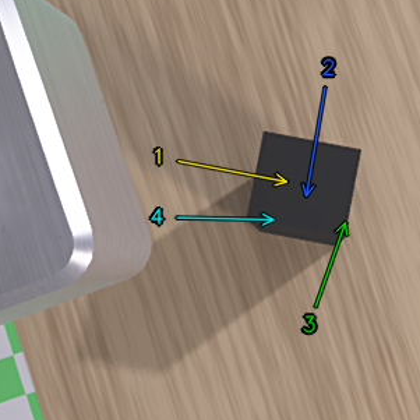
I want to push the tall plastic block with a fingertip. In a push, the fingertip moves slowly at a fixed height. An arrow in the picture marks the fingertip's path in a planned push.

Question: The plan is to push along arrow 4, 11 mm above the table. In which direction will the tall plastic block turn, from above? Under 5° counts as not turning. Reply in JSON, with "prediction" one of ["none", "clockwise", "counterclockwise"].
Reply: {"prediction": "counterclockwise"}

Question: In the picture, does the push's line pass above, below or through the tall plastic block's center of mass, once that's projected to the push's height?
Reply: Below it

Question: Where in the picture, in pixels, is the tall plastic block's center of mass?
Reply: (304, 195)

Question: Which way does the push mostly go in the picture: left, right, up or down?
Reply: right
